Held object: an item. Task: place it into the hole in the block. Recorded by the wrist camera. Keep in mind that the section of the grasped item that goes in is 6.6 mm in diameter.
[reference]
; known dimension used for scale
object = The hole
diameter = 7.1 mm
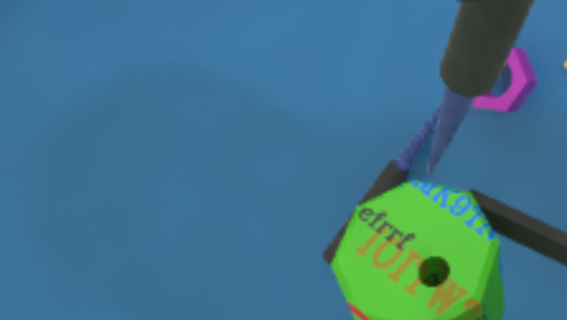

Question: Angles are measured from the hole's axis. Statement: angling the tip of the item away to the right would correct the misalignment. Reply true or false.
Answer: true
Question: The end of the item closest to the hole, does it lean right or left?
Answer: It leans left.
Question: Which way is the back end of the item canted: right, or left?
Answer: It's canted right.
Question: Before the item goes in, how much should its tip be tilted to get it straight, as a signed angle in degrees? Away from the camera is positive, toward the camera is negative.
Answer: -8.5°
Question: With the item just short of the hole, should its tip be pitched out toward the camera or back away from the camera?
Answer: Out toward the camera
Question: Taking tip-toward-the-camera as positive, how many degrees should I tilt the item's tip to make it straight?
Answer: 8.5 degrees
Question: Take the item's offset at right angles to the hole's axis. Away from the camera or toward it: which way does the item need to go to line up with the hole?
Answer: toward
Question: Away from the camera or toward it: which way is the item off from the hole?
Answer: away
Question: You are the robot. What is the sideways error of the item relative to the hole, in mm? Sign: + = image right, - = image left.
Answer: +3.6 mm
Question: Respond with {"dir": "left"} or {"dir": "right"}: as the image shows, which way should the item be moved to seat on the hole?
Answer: {"dir": "left"}
